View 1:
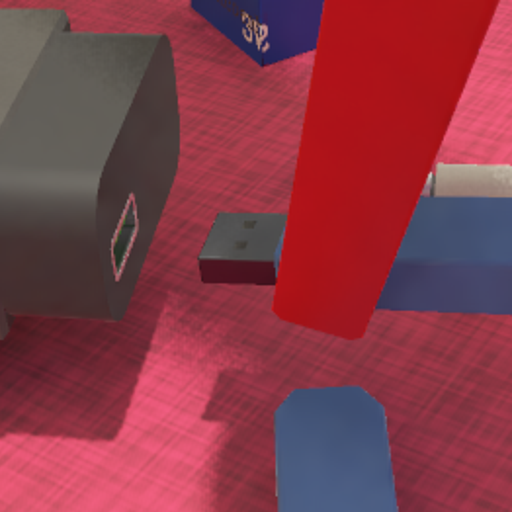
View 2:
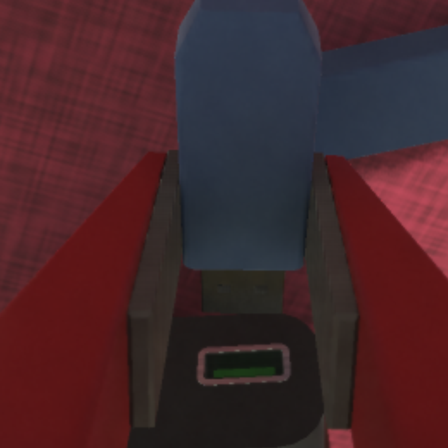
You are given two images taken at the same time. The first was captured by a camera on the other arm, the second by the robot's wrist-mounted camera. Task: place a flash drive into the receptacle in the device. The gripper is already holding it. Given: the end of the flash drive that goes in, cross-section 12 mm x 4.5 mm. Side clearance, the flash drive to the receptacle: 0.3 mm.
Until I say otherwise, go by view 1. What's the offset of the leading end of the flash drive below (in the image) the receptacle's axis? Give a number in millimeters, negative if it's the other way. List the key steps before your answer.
Tip at x=209, y=247, receptacle at x=124, y=237
Gap along the axis ≈ 13.1 mm
Pushed straight in, it lands at x=124, y=242
Its miss has a component of 5.7 px down in the image
Scale that way ≈ 6.91 px/mm
Offset = 5.7 / 6.91 = 0.8 mm
=> 0.8

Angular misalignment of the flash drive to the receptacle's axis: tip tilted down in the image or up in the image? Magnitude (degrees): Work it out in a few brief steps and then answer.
Tip at x=209, y=247
30 mm back along its center line: x=411, y=252
If it were straight, that would be at x=413, y=257
The difference has a component of 4.9 px up in the image
At about 7.26 px/mm, that's 4.9 / 7.26 = 0.7 mm
Its tail end leans asin(0.7 / 30) = 1° that way, so its tip points down in the image
=> down, 1°

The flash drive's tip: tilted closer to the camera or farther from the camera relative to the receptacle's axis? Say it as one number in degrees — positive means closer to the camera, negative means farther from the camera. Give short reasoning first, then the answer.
If it were straight, the flash drive would be seen about 79° from end-on
It's seen about 73° from end-on
Its tail end leans 79 - 73 = 6° closer to the camera, so its tip points farther from the camera
=> -6

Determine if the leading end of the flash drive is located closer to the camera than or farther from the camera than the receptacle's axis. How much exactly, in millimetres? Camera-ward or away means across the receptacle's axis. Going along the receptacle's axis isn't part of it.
farther, 0.1 mm

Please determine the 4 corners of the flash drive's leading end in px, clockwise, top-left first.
x=217, y=211, x=221, y=237, x=201, y=283, x=196, y=257

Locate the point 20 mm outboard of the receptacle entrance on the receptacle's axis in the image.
x=255, y=243

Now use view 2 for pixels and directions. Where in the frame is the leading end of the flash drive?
x=242, y=302

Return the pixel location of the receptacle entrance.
x=243, y=364

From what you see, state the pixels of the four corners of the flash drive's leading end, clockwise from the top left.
x=203, y=289, x=281, y=290, x=282, y=315, x=201, y=314

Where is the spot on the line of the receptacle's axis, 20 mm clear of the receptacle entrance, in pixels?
x=237, y=272

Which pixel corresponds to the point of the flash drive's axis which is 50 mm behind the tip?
x=249, y=16

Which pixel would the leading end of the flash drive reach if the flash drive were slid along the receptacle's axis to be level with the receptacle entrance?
x=246, y=360

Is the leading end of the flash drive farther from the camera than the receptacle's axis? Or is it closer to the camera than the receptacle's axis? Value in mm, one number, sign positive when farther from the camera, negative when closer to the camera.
0.7

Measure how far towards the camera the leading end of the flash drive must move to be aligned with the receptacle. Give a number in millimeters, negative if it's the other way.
0.7
